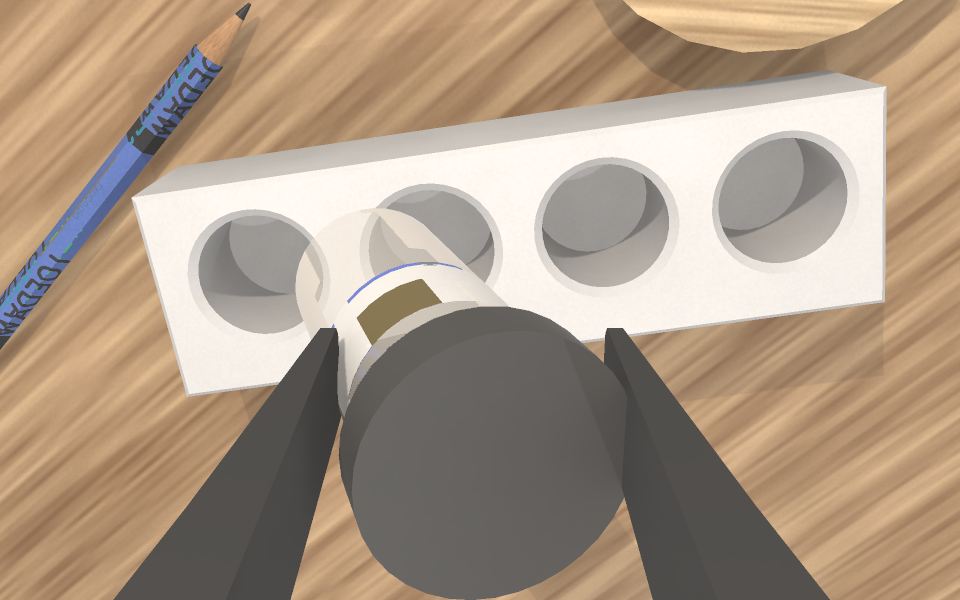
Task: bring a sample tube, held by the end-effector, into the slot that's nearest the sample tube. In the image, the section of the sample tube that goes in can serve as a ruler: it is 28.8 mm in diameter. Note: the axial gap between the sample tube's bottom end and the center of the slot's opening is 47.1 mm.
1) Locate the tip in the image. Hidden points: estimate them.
(372, 282)
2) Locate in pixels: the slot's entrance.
(431, 254)
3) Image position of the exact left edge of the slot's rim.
(369, 240)
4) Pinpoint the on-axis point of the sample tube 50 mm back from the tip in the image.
(446, 391)
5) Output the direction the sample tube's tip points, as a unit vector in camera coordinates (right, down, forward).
[-0.30, -0.32, 0.90]
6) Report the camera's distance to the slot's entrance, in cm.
21.8 cm
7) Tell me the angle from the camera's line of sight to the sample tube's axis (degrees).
21°
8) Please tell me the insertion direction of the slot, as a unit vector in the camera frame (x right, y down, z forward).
[0.00, -0.34, 0.94]
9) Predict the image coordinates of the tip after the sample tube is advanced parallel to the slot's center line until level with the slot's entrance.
(393, 218)
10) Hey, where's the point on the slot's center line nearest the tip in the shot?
(420, 326)
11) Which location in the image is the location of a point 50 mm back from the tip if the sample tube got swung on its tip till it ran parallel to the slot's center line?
(335, 401)
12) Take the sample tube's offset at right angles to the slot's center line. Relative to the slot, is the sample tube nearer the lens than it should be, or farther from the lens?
Nearer
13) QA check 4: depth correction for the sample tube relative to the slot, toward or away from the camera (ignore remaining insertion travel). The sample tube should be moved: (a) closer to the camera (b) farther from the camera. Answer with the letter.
b
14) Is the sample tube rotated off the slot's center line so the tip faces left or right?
left
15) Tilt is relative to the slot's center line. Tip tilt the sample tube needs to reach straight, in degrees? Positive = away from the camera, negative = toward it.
-5°
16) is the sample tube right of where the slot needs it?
no
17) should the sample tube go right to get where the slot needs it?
yes
